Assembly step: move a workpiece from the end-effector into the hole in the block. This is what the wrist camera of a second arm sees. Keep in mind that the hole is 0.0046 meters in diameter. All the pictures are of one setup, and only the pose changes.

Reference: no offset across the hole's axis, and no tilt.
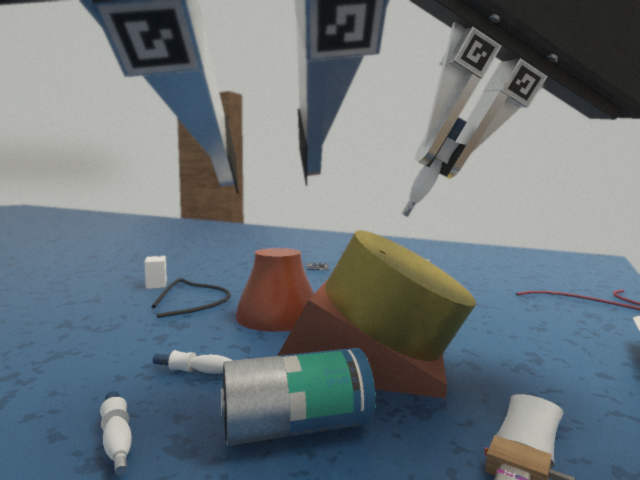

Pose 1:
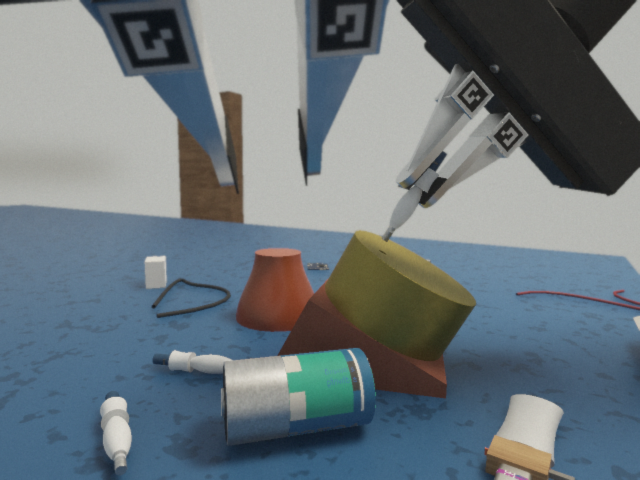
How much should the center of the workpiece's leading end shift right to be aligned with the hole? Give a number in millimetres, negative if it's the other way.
2.7
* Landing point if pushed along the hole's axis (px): (378, 249)
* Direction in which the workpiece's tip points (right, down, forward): [-0.52, 0.83, 0.19]

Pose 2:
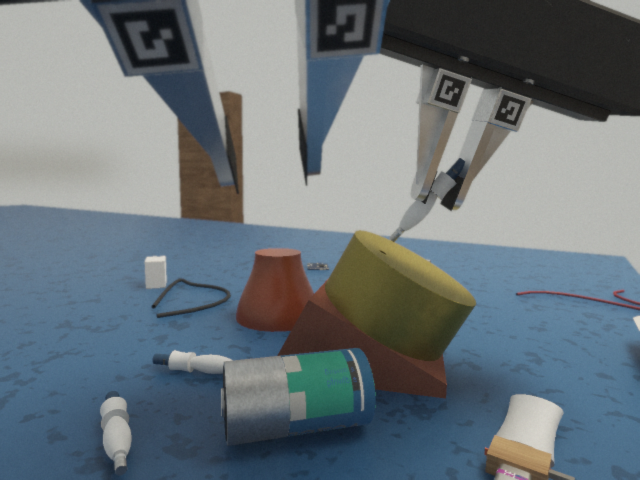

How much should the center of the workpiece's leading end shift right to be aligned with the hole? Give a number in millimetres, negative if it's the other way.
-0.8
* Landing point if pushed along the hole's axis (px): (384, 252)
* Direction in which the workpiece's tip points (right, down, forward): [-0.65, 0.74, 0.17]

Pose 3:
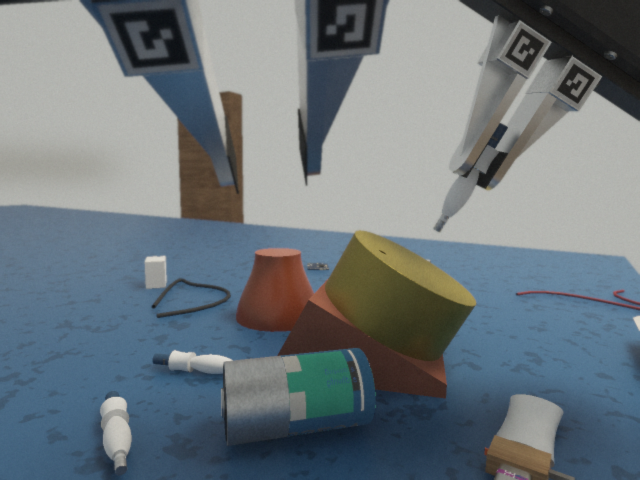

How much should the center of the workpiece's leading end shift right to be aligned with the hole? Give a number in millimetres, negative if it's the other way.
-17.9
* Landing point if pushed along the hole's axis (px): (408, 275)
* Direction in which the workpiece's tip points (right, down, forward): [-0.47, 0.85, 0.24]

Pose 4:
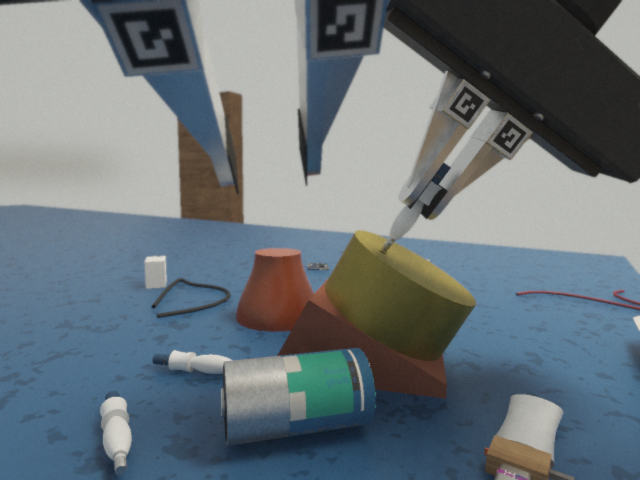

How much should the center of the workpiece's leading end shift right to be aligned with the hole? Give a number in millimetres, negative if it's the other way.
0.1
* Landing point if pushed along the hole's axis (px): (382, 252)
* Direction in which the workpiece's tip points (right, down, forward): [-0.54, 0.80, 0.27]

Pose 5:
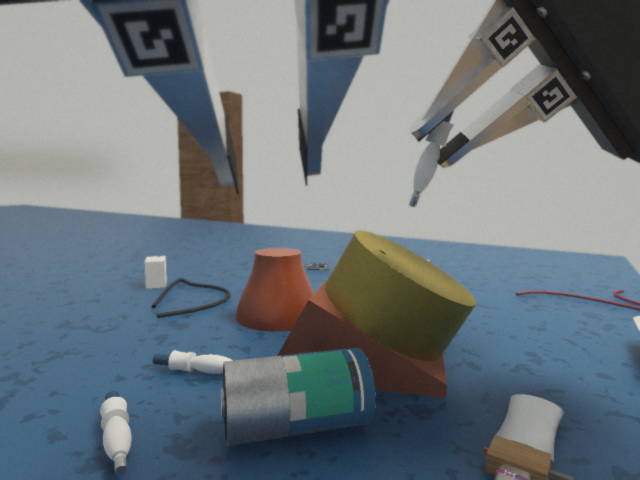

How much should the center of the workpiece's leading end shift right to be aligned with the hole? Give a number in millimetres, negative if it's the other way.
-1.0
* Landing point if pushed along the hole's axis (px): (383, 253)
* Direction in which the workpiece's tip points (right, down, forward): [-0.28, 0.91, 0.31]

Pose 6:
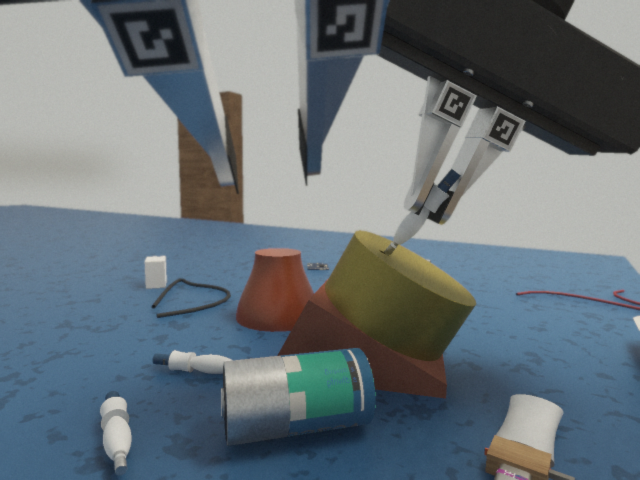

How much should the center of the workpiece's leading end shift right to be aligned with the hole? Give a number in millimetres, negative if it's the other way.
-2.3
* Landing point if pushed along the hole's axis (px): (386, 254)
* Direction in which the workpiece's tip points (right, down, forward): [-0.57, 0.75, 0.35]

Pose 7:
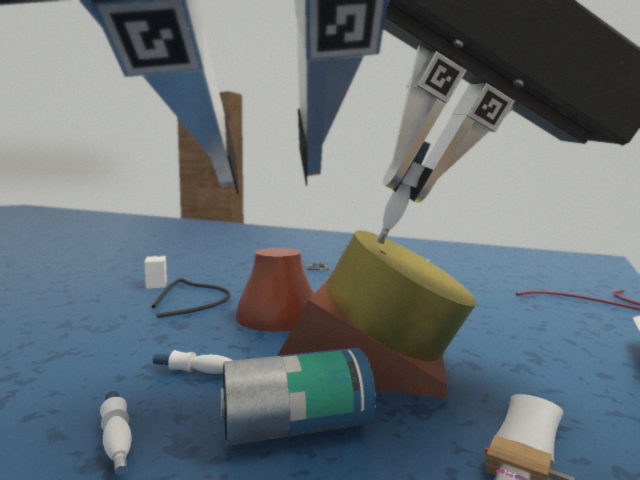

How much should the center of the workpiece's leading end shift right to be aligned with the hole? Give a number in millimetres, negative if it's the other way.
3.8
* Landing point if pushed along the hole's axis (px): (375, 251)
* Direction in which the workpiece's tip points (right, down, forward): [-0.36, 0.90, 0.26]
